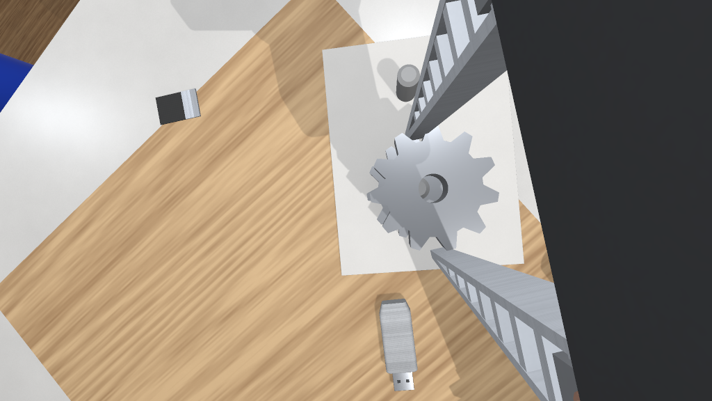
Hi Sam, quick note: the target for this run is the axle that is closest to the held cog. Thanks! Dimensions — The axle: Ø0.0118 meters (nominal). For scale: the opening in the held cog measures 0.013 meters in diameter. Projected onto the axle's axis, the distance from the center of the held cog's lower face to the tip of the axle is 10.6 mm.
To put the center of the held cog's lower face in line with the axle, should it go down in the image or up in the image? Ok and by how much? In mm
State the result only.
up, 0.7 mm

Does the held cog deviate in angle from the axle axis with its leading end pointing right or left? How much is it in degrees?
0.0°
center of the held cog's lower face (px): (429, 189)
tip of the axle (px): (418, 188)
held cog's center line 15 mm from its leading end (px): (433, 188)
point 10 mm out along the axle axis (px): (420, 187)
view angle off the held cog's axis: 6.7°
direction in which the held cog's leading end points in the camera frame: [0.10, -0.01, 1.00]
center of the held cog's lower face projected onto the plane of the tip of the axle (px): (426, 189)
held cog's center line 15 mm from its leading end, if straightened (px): (433, 188)
